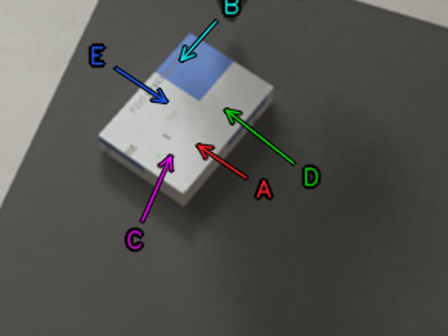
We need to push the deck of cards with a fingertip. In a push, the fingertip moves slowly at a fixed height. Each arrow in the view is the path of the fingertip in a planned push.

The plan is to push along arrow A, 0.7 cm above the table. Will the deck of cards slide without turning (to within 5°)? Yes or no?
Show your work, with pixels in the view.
The push goes from [246, 177] to [198, 145].
In the view, it goes mostly left.
The center of mass is at [187, 118].
The push's line passes below the center of mass.
Pushing left, below the center of mass, turns it clockwise.
Answer: No
